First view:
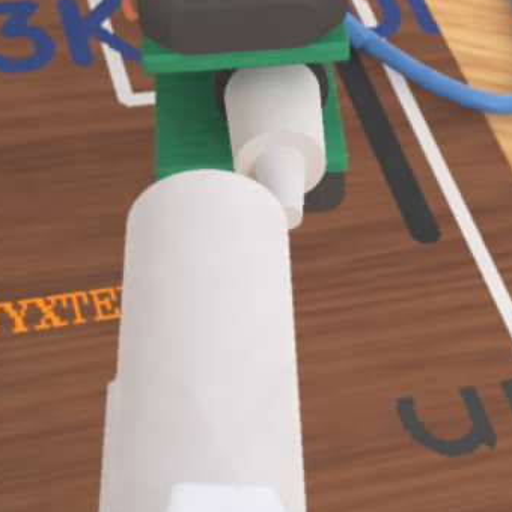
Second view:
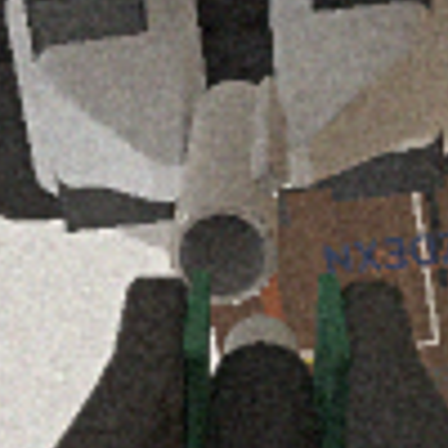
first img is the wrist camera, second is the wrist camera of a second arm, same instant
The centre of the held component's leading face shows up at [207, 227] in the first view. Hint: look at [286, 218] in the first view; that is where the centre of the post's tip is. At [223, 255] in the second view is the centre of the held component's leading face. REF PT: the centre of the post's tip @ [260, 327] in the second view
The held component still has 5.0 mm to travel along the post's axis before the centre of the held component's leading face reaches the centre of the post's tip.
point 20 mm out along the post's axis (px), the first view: [309, 417]
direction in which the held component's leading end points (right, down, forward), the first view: [0.00, -0.71, 0.71]
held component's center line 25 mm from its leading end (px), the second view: [230, 183]
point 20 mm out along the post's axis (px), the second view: [259, 265]
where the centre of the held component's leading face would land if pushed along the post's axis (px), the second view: [222, 271]
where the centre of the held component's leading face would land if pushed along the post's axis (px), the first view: [204, 183]
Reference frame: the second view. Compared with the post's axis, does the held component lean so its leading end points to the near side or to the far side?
far side
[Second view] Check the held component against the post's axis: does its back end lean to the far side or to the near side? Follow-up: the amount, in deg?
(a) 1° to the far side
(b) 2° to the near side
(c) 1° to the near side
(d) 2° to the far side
b
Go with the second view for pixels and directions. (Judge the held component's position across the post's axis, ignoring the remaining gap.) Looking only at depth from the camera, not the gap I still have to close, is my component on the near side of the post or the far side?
It's on the near side.
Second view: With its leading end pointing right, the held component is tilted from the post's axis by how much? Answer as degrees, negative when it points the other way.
-1
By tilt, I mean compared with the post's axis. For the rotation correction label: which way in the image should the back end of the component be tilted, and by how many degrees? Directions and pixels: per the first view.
Right, 2°
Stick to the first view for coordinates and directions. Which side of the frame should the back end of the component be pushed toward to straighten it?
Right
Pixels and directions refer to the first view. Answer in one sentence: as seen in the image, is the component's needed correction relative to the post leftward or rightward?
Its needed correction is rightward.
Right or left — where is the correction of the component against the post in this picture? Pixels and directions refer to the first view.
Right
